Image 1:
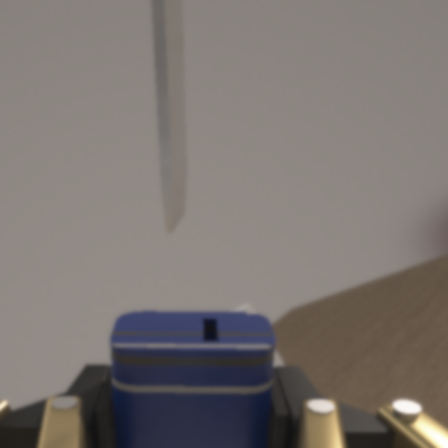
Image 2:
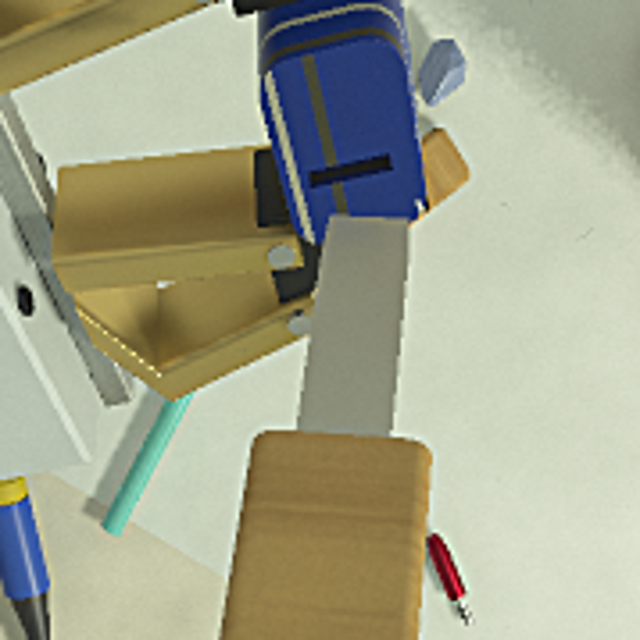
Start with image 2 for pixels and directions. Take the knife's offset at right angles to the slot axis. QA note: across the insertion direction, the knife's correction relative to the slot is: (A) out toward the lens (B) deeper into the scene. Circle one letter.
B
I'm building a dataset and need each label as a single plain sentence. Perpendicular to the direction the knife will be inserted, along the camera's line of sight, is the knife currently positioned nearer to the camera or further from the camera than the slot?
It is positioned nearer to the camera.
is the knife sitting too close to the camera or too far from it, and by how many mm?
too close to the camera, 7 mm
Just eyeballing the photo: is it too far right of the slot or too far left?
It's too far right.
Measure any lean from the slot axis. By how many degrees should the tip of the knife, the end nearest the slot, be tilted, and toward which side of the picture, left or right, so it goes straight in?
8° to the left
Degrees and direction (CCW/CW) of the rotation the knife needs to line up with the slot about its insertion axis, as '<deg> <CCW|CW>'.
12 CCW
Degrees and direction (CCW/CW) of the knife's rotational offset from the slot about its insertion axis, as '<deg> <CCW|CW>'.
12 CW
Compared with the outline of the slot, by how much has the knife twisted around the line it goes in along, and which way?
Clockwise, 12°.
